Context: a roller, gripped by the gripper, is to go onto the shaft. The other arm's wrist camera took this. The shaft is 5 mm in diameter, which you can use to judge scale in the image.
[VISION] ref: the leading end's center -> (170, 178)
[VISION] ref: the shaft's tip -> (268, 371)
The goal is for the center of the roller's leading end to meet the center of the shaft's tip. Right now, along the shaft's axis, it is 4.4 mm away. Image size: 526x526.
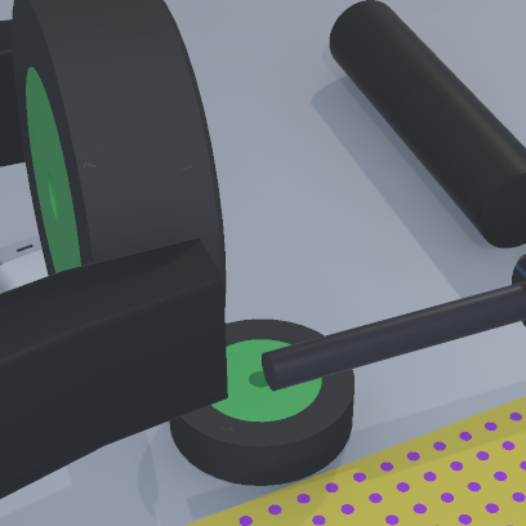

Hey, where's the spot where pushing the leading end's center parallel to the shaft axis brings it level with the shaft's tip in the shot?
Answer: (202, 171)
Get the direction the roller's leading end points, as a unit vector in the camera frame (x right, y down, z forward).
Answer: [0.94, -0.20, 0.28]
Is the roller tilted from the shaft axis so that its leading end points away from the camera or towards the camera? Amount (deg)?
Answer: 1° towards
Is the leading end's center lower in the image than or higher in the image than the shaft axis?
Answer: Higher
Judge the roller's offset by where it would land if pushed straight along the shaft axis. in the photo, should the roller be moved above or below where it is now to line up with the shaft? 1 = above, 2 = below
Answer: 2
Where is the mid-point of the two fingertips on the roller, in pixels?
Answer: (134, 187)
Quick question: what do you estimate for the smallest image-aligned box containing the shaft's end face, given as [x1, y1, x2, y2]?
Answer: [261, 352, 276, 391]
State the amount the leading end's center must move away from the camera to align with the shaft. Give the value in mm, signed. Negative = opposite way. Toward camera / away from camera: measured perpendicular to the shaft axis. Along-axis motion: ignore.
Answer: -6.9
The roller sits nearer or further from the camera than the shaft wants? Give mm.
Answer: Further, 6.9 mm.
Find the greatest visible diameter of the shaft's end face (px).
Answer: 40
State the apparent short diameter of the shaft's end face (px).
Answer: 11
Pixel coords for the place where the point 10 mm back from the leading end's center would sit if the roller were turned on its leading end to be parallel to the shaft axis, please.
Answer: (94, 195)
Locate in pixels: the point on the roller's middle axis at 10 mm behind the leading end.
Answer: (92, 190)
